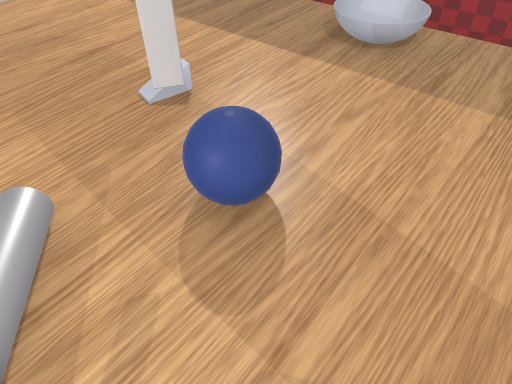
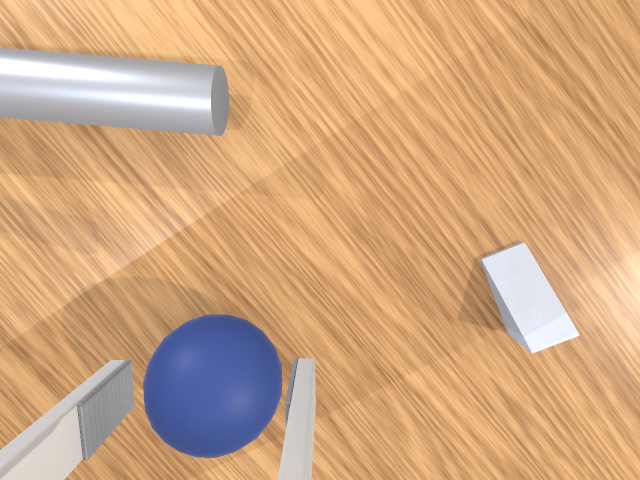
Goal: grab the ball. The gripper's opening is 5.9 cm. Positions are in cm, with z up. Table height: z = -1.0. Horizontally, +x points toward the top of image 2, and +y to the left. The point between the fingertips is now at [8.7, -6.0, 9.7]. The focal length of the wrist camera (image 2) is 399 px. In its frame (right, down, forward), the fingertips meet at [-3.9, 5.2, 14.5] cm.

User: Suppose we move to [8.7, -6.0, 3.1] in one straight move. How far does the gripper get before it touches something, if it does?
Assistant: About 4.9 cm

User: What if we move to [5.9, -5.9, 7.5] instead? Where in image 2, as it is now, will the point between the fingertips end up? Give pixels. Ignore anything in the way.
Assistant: [228, 418]
